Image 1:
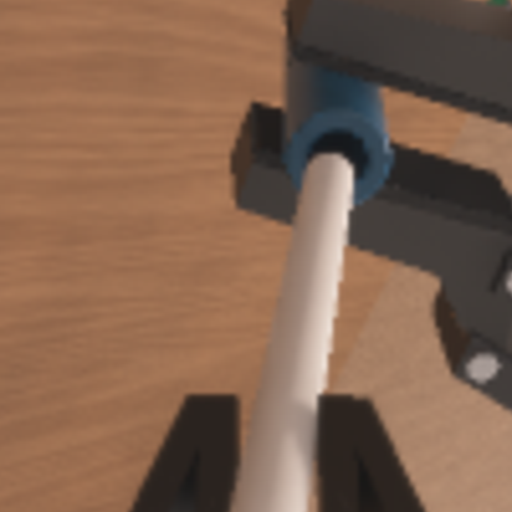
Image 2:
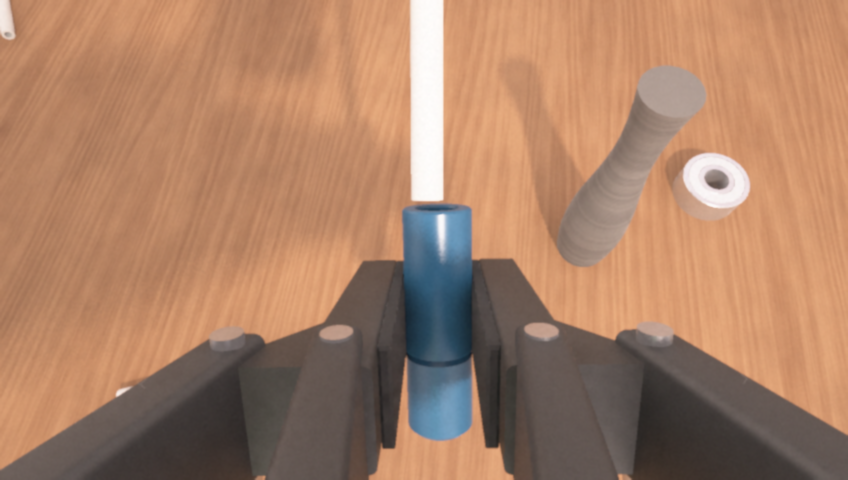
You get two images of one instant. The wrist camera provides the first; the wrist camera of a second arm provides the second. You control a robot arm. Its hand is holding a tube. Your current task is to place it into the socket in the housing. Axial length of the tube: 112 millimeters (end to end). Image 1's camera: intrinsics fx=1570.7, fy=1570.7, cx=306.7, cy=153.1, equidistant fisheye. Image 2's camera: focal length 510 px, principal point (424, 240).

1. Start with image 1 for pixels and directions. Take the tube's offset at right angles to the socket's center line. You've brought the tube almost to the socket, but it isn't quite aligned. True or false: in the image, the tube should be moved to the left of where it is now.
False

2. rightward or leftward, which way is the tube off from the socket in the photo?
leftward

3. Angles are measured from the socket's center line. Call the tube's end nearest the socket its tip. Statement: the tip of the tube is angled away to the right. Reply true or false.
true

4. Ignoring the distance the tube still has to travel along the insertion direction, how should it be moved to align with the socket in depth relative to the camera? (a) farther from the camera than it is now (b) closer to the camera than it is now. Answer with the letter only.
b

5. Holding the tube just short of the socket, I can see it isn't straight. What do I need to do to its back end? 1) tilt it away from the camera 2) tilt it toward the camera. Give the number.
1

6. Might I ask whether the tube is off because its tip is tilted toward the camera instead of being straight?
No

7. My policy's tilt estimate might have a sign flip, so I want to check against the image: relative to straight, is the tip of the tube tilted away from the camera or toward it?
The tip is tilted away from the camera.
